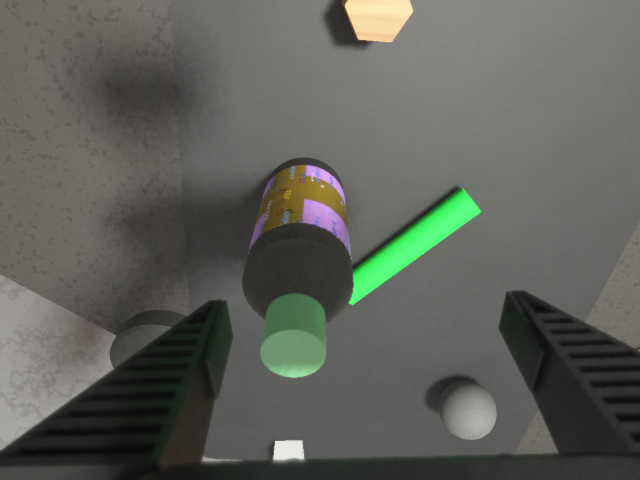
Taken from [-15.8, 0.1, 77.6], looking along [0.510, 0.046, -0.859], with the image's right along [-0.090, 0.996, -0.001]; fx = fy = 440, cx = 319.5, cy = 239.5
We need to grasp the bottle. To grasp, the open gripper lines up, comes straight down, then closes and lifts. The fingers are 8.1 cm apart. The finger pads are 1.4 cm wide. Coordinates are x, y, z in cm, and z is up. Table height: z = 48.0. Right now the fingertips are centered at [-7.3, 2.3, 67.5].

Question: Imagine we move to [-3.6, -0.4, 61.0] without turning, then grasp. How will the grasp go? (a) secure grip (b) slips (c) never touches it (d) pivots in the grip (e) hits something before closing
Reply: b
